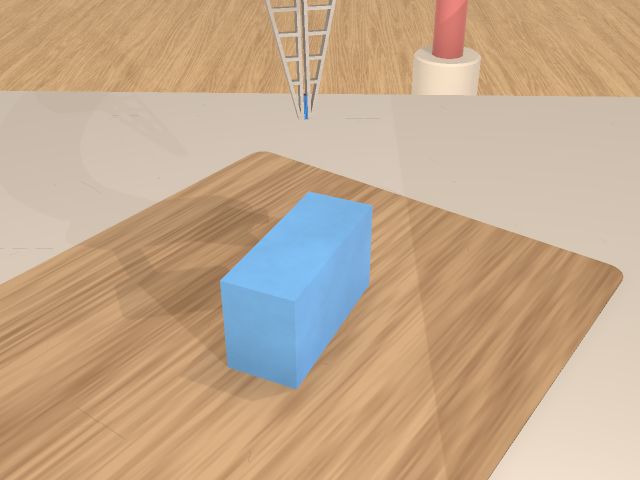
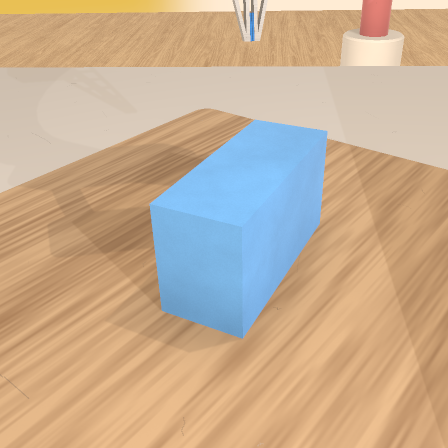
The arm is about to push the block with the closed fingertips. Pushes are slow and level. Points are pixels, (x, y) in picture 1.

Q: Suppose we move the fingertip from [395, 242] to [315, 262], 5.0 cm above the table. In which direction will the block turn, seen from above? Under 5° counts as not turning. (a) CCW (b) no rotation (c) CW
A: a
